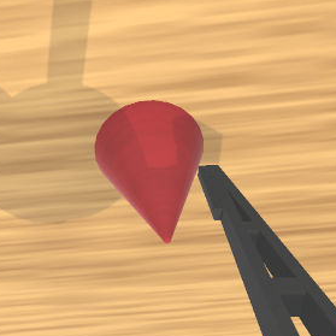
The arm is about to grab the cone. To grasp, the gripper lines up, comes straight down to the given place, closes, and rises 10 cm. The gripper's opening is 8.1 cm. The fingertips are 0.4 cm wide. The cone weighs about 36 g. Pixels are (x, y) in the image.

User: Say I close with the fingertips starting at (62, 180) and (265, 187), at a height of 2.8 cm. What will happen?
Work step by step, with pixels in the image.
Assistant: Way in: clear.
The fingers overlap it by 2.8 cm from their tips.
Width at the pads: 2.5 cm
Once gripped, the pads press on it about 25° from head-on.
Weight: about 36 g
Center of mass: (152, 168), 0.2 cm horizontally from the middle of where it's gripped
The pads can hold that.
Answer: It's held firmly, and lifts cleanly.
